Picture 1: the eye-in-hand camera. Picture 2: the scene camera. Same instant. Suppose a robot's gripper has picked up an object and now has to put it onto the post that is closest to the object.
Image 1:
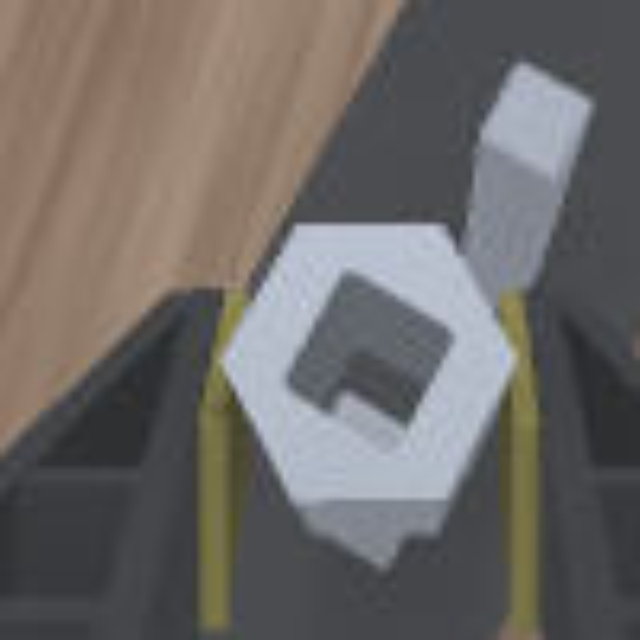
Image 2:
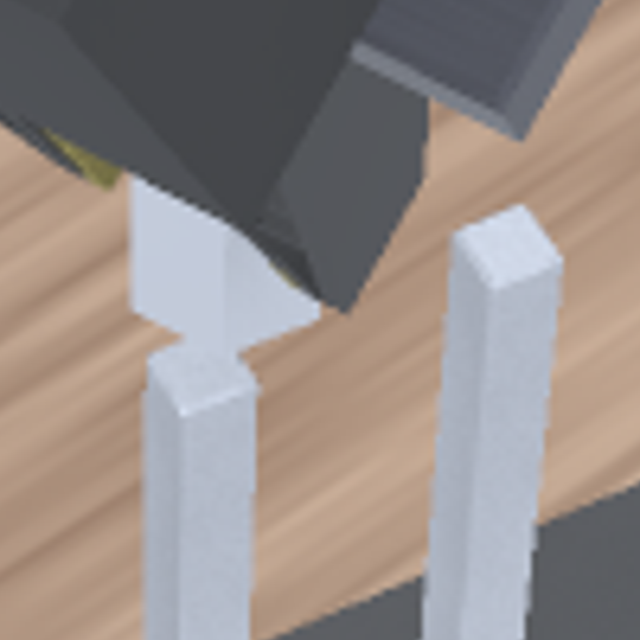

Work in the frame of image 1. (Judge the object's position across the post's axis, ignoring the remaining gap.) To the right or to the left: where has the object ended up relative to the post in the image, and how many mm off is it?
To the right, 1 mm

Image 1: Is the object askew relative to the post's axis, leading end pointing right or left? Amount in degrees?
0 deg

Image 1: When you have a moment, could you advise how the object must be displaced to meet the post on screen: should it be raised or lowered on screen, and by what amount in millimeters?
Lowered, 1 mm

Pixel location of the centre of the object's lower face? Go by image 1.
[375, 420]

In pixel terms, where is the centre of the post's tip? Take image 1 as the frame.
[360, 457]

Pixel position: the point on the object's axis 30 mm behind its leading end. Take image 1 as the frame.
[369, 364]

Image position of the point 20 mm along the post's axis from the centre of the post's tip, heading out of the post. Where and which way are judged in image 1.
[354, 429]

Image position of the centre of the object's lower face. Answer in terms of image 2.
[227, 275]

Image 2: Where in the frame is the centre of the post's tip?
[201, 367]

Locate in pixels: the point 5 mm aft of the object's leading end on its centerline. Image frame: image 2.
[228, 231]

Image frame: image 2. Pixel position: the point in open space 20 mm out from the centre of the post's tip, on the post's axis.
[205, 192]

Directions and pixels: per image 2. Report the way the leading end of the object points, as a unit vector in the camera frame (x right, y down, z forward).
[-0.05, 0.55, 0.83]

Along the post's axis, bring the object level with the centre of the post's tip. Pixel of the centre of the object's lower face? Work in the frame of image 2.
[225, 361]

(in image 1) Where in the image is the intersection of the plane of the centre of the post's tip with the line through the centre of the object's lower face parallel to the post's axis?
[377, 434]
